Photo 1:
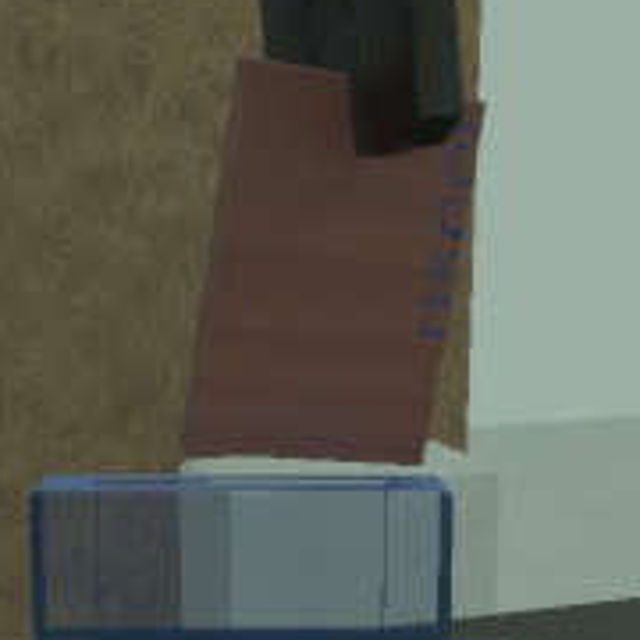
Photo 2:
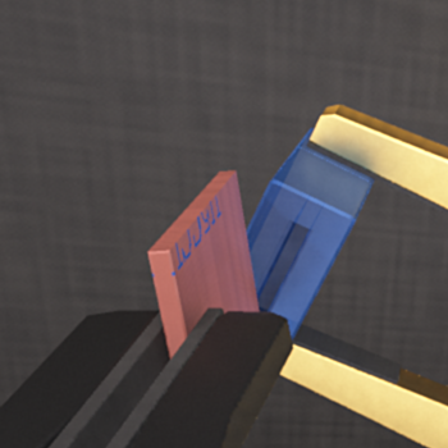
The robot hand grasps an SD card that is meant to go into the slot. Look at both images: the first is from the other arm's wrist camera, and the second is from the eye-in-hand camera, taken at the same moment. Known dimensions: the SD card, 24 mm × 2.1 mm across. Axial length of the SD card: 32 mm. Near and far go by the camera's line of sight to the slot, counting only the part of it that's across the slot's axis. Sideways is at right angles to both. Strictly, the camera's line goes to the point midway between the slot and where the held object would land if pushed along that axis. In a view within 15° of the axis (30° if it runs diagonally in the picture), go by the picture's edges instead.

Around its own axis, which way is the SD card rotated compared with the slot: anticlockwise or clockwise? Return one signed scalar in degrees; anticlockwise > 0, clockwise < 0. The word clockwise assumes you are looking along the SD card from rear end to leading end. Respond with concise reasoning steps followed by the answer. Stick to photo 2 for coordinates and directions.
Across its leading end, its midline runs from (234, 252) to (249, 251)
Matched to the slot, that would run from (234, 248) to (249, 254)
So it's rolled about 31° anticlockwise
So: 31
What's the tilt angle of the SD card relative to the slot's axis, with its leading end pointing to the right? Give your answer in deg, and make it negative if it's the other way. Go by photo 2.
-2
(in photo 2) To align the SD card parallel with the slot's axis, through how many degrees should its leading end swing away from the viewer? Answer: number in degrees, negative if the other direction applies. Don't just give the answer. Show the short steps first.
Leading end at (241, 251)
10 mm back along its center line: (226, 278)
If it were straight, that would be at (217, 285)
The difference has a component of 9.9 px toward the viewer
At about 6.44 px/mm, that's 9.9 / 6.44 = 1.5 mm
Its rear end leans asin(1.5 / 10) = 9° that way, so its leading end points away from the viewer
So: -9
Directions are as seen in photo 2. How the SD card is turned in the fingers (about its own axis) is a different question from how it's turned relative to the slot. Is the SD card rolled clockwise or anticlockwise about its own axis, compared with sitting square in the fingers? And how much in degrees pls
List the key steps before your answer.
Across its leading end, its midline runs from (234, 252) to (249, 251)
Square in the fingers, that would run from (233, 251) to (249, 251)
So it's rolled about 1° anticlockwise
So: anticlockwise, 1°
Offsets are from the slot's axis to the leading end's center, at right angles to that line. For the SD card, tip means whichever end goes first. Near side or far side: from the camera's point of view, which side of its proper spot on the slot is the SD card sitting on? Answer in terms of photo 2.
Near side
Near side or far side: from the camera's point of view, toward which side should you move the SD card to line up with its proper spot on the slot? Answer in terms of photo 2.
Far side
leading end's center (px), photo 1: (305, 457)
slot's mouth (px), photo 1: (241, 482)
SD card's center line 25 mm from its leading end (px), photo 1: (352, 165)
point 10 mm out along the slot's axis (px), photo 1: (241, 362)
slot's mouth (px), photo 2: (267, 292)
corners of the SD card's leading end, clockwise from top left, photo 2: (220, 171), (236, 170), (261, 326), (246, 327)
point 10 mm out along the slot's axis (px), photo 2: (246, 327)
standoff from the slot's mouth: 1.5 mm
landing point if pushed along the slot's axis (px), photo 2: (245, 247)
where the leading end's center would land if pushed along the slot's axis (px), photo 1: (304, 474)
